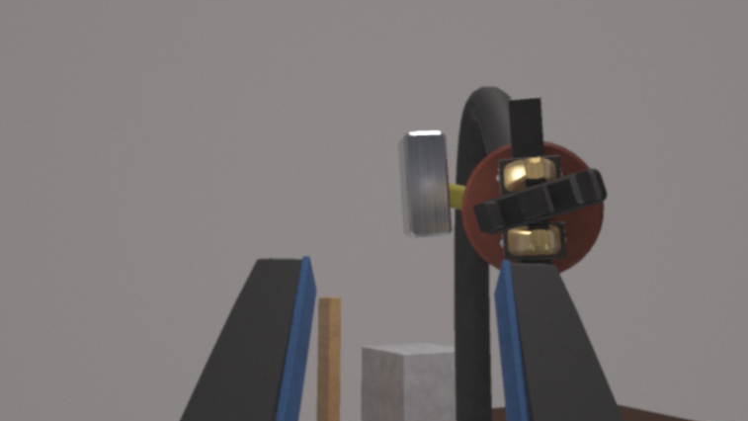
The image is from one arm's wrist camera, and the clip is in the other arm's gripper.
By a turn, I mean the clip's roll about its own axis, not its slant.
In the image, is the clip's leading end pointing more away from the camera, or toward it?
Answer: Toward

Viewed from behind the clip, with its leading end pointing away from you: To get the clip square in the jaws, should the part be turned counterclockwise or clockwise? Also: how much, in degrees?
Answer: 14° counterclockwise

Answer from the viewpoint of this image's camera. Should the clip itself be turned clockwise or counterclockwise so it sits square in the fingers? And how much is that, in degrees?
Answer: 14° clockwise

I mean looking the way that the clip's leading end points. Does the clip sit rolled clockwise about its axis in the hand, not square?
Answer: Yes

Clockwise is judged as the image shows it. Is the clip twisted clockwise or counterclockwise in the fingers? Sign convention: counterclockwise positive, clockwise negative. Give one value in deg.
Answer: 14
